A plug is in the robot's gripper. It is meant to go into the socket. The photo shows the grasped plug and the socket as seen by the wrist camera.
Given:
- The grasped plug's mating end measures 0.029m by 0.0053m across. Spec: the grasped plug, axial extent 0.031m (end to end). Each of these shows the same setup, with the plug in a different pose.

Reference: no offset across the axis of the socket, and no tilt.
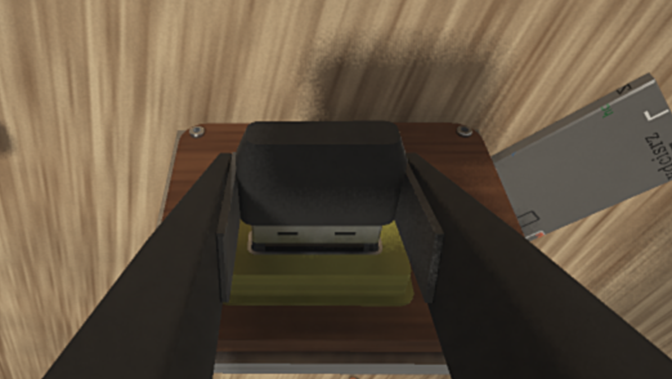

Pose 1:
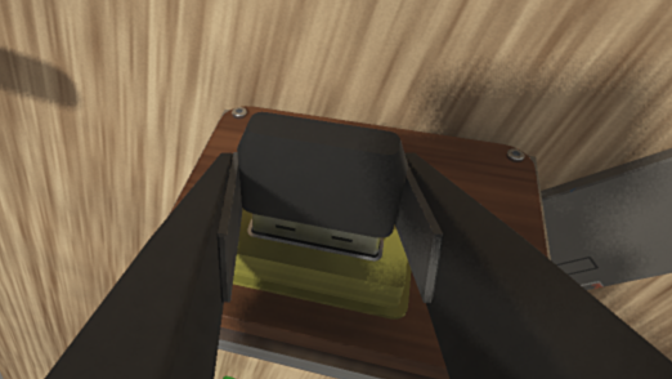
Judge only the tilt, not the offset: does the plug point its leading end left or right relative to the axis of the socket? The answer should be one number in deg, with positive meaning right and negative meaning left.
0

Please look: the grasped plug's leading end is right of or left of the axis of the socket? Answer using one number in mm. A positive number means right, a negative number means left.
0.0

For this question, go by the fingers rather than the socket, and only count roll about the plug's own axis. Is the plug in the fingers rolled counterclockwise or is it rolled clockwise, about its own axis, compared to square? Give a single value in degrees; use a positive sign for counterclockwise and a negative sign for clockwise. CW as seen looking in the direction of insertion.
-14

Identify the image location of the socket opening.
(314, 235)

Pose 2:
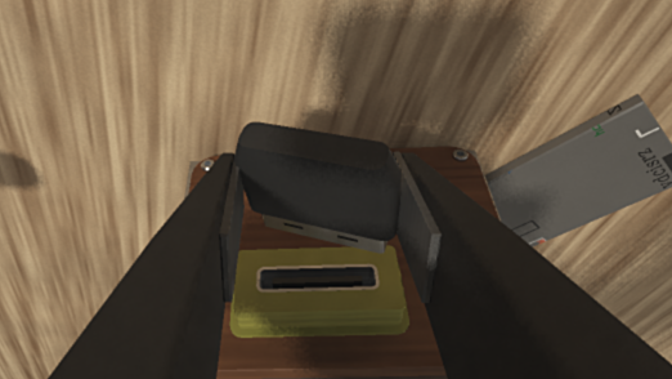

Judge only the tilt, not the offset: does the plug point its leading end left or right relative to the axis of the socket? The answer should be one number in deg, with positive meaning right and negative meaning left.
5

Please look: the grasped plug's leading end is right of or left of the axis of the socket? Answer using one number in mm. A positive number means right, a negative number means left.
1.8

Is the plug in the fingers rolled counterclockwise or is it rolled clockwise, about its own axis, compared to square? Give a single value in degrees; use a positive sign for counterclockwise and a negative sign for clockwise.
-20

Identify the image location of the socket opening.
(317, 277)

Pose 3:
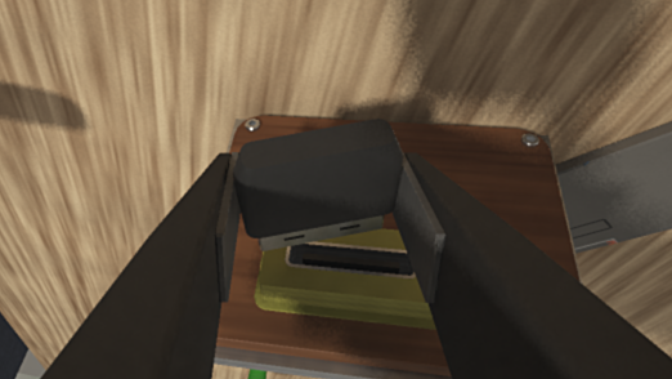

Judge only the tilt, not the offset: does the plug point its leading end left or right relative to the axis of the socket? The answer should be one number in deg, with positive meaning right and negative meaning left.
0

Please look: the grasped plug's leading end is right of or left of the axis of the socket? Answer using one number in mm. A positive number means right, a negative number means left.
-7.3

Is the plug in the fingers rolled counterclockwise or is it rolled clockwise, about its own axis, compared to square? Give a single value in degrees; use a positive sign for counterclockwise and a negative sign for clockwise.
10

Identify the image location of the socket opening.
(350, 258)

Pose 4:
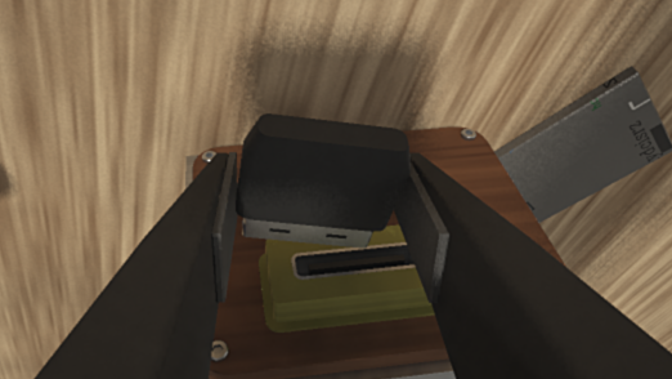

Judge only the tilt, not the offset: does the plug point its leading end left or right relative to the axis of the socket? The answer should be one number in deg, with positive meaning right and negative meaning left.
-8

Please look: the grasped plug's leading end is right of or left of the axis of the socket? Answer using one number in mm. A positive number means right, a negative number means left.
-12.8

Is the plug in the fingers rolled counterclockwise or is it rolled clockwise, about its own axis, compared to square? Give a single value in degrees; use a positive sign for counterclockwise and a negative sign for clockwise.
0

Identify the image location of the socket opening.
(357, 260)

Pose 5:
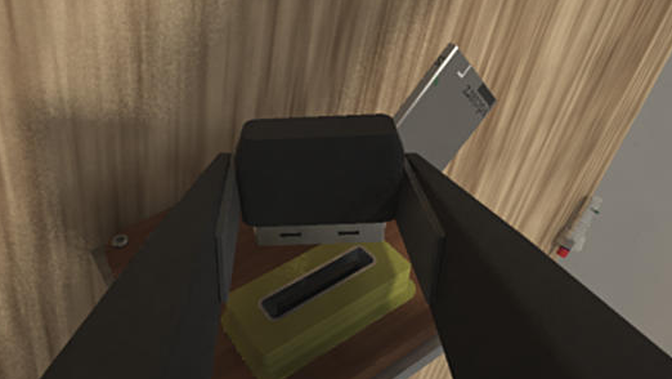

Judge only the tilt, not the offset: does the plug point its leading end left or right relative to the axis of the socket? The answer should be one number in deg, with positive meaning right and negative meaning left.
0

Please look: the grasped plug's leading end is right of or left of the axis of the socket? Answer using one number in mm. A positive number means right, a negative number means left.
0.1

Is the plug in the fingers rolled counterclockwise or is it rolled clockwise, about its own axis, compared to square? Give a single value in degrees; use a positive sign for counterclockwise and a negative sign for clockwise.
0

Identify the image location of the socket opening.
(319, 281)
